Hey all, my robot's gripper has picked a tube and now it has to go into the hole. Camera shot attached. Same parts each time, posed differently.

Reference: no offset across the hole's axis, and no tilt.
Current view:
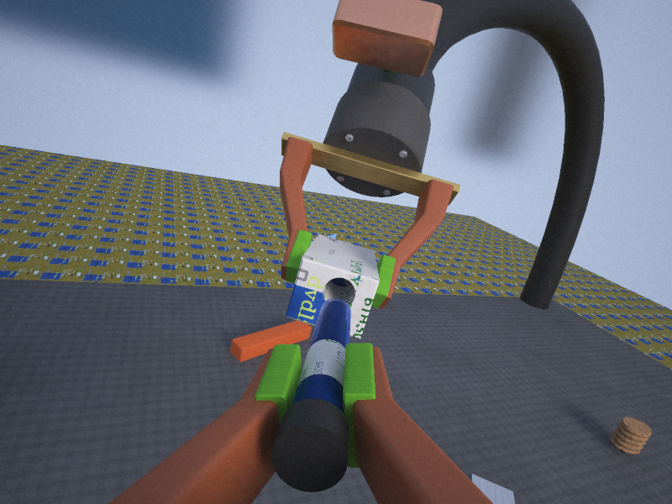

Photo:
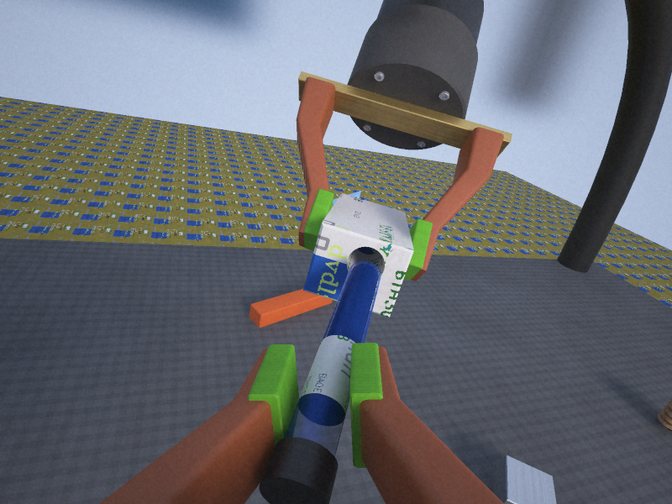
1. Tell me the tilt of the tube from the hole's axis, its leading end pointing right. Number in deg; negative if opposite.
6
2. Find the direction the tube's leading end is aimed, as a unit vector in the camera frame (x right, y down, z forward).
[0.24, -0.51, 0.82]

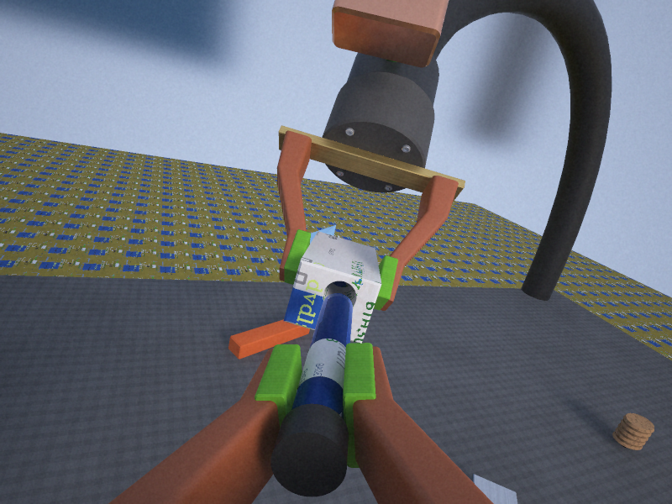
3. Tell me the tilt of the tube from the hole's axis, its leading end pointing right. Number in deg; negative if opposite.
1
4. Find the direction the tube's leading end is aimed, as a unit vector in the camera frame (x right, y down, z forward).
[0.07, -0.23, 0.97]

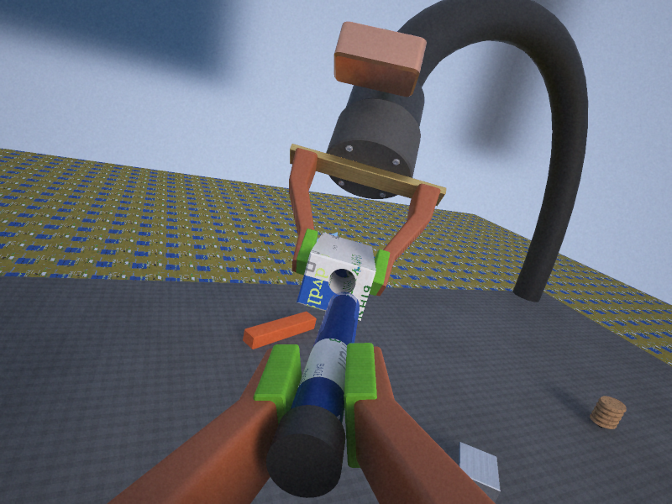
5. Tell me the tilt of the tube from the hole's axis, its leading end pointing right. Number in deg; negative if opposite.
3
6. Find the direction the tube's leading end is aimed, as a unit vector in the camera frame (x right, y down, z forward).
[0.11, -0.24, 0.96]

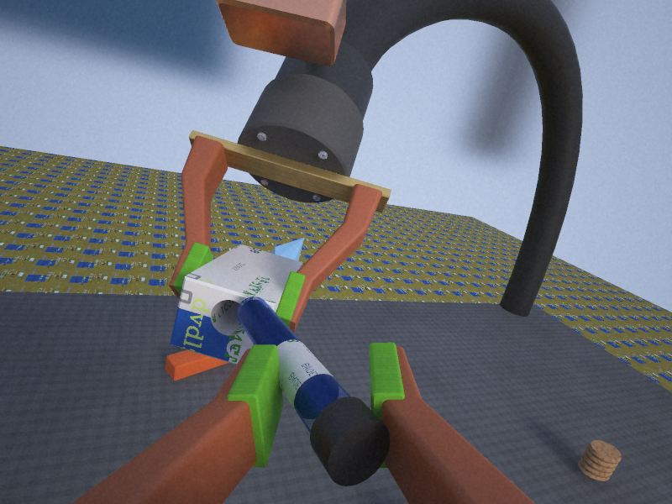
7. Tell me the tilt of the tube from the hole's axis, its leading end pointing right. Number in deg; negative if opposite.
-31
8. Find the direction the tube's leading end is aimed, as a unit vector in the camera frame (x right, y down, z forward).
[-0.46, -0.22, 0.86]

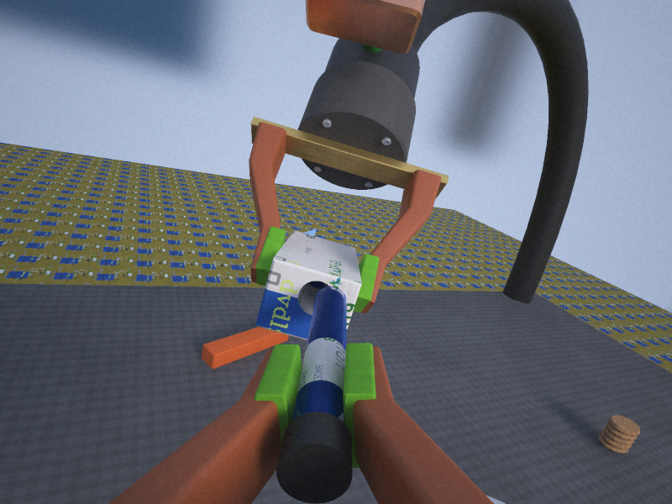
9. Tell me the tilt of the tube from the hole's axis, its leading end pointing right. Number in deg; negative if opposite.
0
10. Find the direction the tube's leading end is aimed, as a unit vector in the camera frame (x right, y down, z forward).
[0.02, -0.29, 0.96]

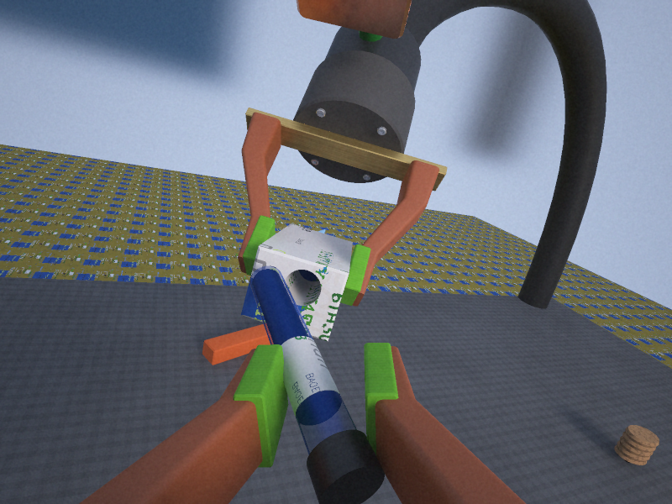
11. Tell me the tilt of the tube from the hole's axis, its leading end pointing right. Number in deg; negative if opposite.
-25
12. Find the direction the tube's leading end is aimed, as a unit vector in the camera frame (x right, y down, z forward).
[-0.37, -0.48, 0.80]

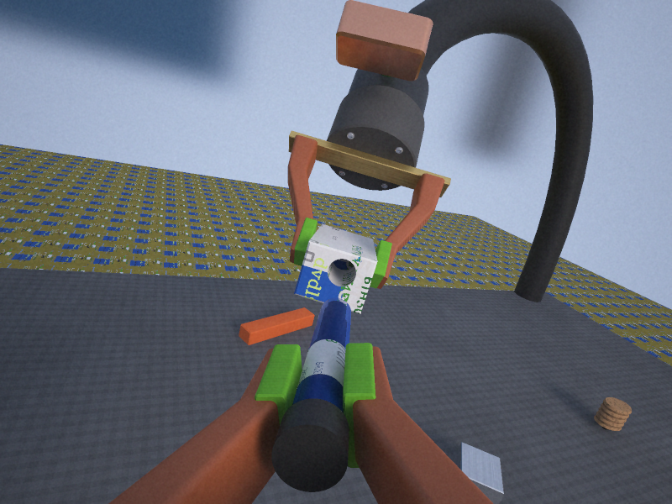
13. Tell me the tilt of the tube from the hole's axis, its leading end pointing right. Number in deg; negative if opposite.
0
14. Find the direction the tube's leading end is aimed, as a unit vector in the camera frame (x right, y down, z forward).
[0.06, -0.19, 0.98]
